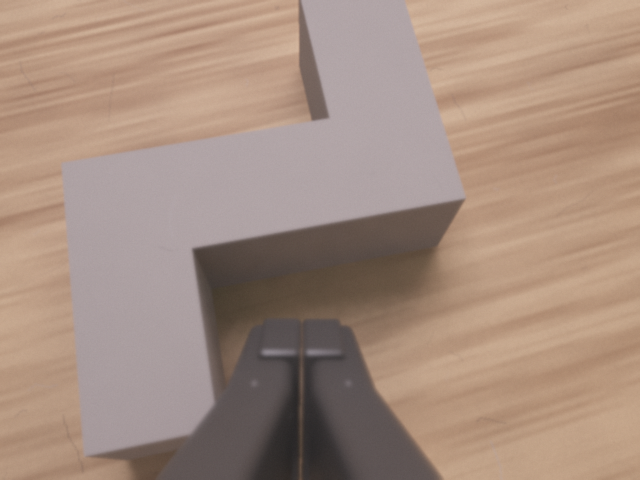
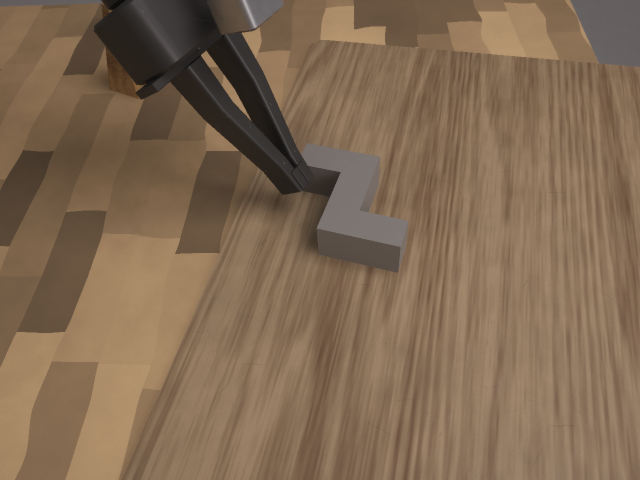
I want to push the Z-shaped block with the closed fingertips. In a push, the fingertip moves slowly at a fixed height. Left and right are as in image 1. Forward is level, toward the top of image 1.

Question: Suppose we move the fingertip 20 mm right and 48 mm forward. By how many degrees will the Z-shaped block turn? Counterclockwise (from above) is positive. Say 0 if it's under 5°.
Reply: 14
